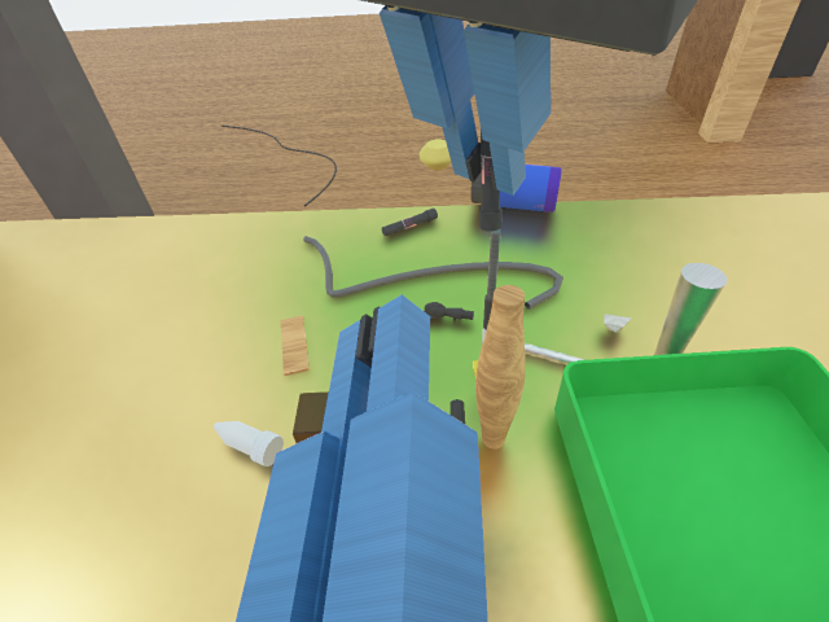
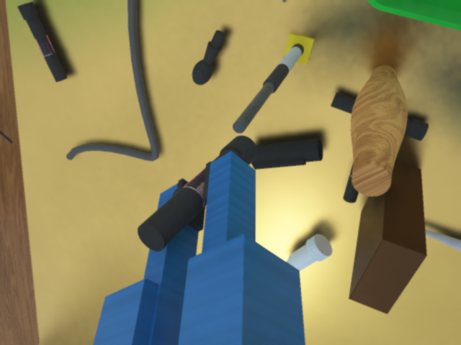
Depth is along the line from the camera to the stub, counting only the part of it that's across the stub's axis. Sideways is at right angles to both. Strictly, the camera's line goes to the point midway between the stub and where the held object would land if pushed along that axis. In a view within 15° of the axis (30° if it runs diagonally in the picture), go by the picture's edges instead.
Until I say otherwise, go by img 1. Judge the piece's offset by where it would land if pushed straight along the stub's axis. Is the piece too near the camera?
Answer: Yes

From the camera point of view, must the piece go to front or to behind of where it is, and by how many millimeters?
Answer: To behind, 6.6 mm

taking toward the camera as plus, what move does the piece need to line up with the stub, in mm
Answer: -6.6 mm

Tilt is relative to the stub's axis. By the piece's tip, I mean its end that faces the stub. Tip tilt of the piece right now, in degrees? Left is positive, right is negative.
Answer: -3°

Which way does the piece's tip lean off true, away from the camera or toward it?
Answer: Toward

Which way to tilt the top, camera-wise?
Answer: Toward the camera.

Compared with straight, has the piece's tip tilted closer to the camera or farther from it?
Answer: Closer to the camera.

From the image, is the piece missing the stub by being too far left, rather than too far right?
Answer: Yes

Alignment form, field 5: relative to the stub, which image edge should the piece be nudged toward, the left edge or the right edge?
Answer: Right edge
